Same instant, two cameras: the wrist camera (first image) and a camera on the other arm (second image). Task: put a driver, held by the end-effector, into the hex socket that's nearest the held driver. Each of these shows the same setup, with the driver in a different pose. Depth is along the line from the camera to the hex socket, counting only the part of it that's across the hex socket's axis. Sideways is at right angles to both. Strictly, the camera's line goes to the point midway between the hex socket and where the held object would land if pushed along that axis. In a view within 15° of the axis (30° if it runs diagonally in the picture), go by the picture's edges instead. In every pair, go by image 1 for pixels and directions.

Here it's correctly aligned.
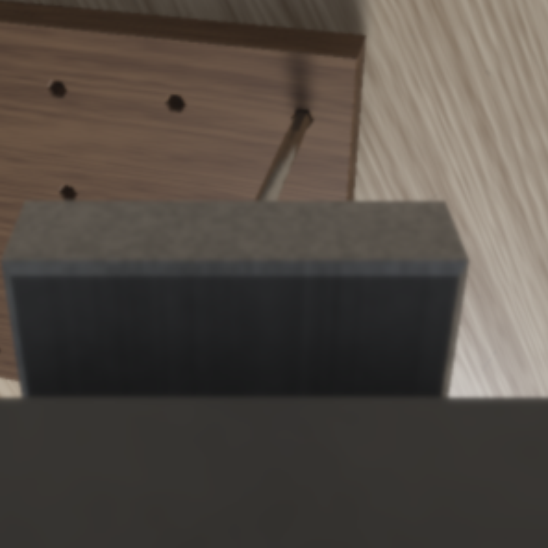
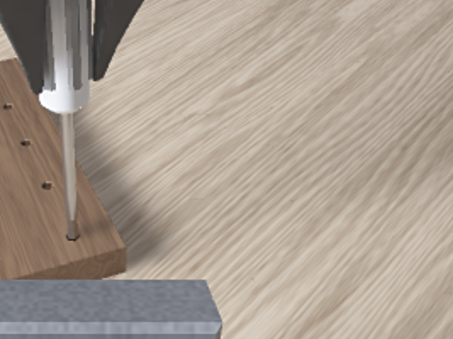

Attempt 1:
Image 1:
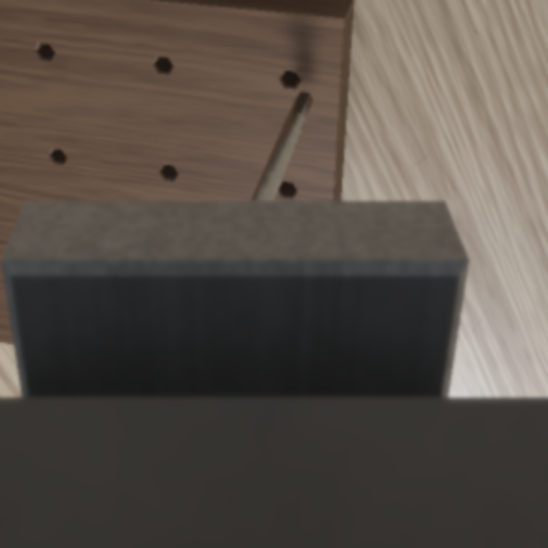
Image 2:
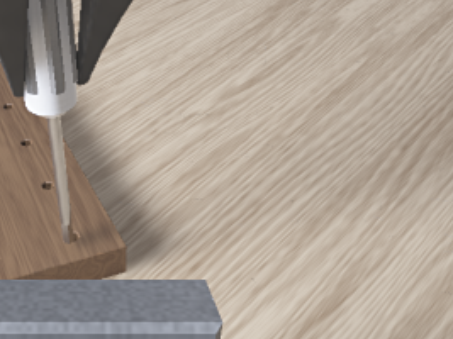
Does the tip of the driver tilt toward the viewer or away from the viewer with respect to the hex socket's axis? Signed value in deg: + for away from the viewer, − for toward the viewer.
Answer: -2
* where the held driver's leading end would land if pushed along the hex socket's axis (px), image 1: (306, 92)

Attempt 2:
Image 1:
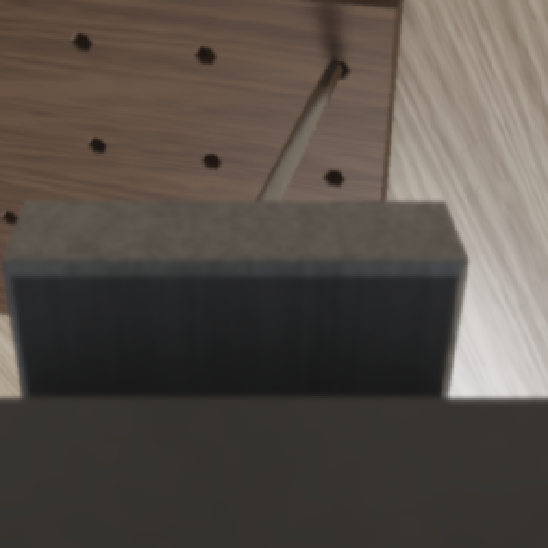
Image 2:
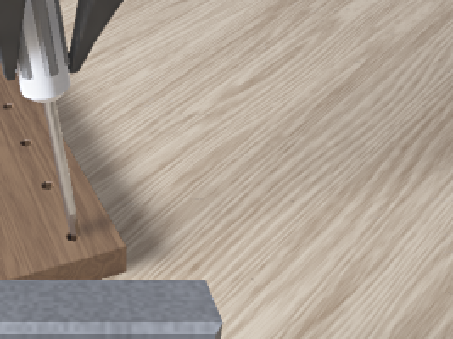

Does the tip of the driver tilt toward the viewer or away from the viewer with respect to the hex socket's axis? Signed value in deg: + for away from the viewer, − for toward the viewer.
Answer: -6
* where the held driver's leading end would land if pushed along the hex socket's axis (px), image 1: (335, 65)

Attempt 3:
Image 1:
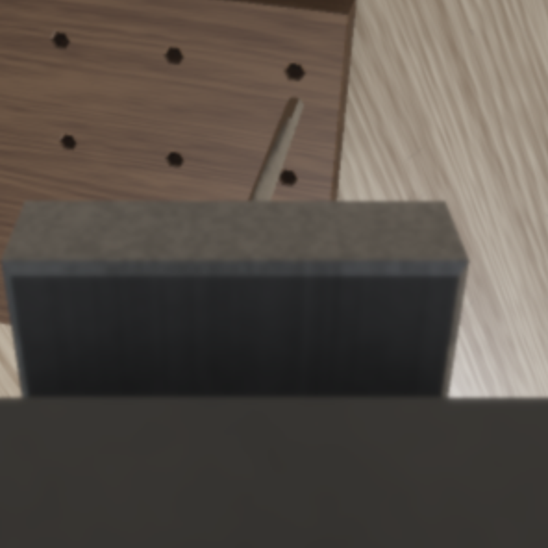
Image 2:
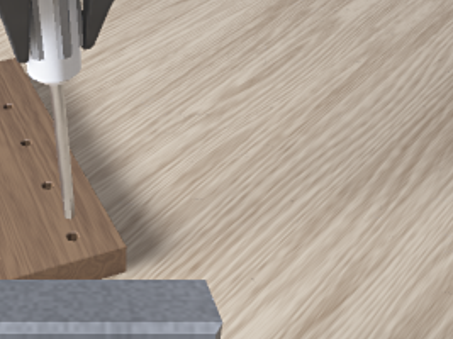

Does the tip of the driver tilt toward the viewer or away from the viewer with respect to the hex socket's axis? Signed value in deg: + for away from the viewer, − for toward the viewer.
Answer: -2
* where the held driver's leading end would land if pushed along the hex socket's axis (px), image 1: (306, 79)

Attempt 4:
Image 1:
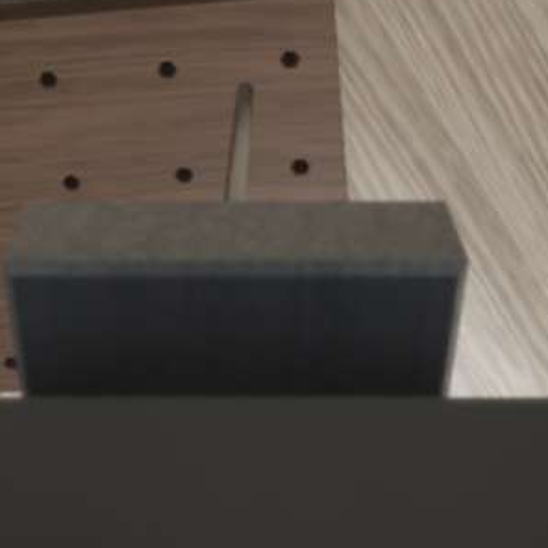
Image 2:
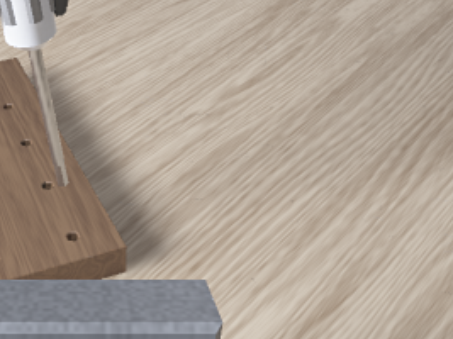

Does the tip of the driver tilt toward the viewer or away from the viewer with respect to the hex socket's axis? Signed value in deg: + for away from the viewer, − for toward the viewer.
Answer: -6
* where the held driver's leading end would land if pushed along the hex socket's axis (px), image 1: (249, 60)
